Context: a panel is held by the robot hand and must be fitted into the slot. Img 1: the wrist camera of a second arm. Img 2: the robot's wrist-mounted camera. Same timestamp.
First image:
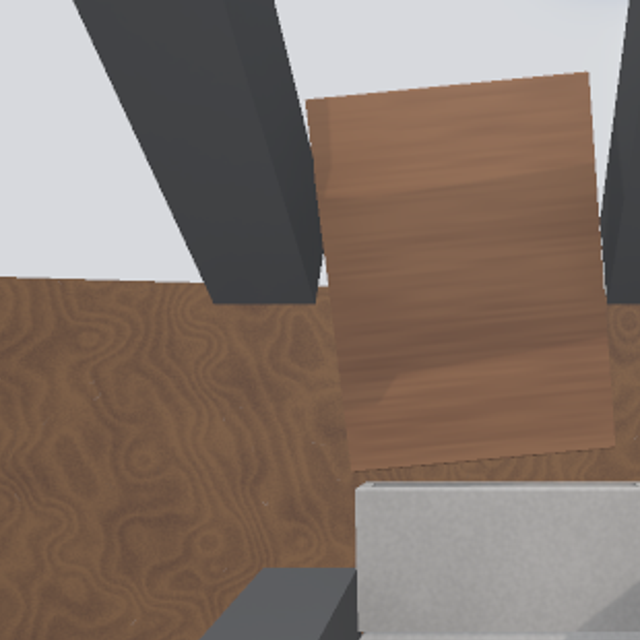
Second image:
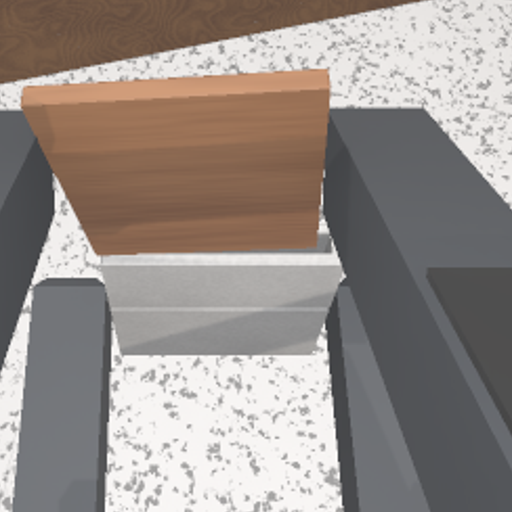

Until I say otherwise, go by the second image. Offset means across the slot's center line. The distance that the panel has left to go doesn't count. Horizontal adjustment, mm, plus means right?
2.7 mm
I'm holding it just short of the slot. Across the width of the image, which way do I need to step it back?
To the right.
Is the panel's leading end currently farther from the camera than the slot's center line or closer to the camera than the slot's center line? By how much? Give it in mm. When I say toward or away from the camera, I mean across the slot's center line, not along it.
closer, 1.9 mm
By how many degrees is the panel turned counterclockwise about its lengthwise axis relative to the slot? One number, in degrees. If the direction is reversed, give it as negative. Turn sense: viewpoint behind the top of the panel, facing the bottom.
0
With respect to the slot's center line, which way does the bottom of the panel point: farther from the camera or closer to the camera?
farther
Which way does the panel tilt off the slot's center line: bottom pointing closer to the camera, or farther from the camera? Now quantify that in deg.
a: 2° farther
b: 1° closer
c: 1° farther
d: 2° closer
a
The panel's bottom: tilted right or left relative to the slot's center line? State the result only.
right
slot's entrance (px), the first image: (505, 484)
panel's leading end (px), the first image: (483, 459)
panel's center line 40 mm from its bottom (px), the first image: (451, 133)
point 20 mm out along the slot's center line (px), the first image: (505, 330)
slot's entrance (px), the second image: (222, 243)
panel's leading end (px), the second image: (204, 244)
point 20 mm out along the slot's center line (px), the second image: (226, 183)
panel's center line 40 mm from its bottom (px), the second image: (177, 110)
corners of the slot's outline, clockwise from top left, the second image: (113, 233), (330, 233), (333, 253), (112, 253)
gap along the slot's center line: 3.4 mm
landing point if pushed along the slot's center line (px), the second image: (204, 253)
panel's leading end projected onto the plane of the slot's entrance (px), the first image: (483, 485)
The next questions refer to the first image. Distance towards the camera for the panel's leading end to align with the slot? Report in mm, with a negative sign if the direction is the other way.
-1.6
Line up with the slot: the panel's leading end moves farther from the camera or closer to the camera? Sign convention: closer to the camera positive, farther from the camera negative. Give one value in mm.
-1.6
